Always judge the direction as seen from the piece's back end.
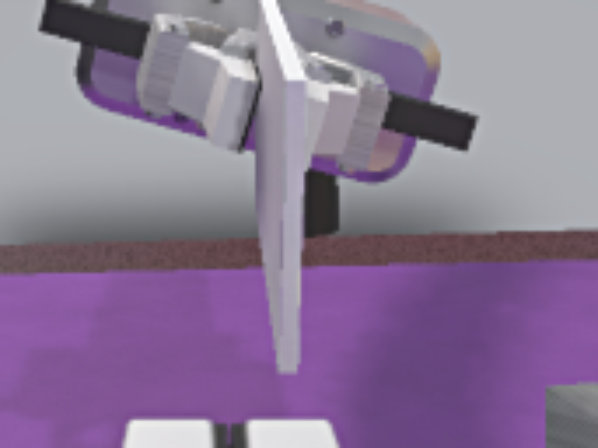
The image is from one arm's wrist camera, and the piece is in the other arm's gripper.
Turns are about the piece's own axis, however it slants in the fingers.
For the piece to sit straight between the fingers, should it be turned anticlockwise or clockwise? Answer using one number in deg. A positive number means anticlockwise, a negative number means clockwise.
16
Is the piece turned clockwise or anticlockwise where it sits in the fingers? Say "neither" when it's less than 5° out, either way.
clockwise
